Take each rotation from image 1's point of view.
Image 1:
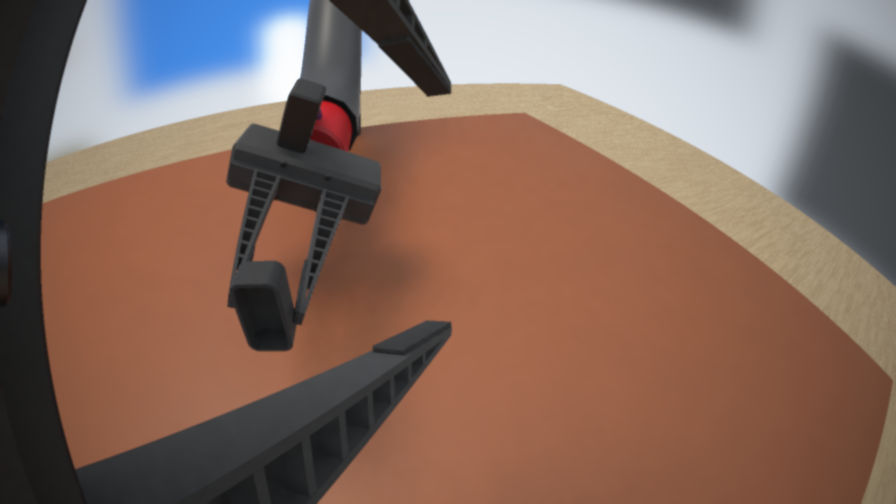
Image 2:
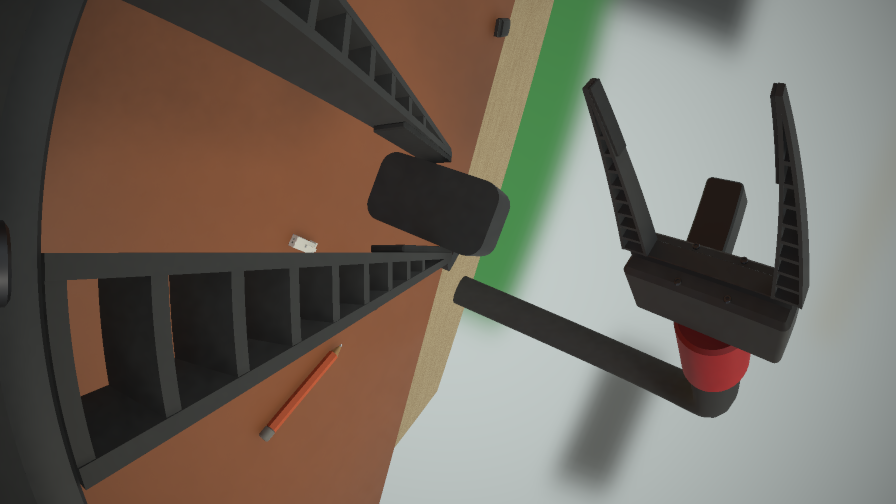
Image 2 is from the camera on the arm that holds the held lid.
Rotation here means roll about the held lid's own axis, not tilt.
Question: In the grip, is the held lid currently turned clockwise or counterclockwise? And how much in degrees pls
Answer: Counterclockwise, 21°

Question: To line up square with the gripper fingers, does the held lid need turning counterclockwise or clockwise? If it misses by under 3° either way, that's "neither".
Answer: Clockwise
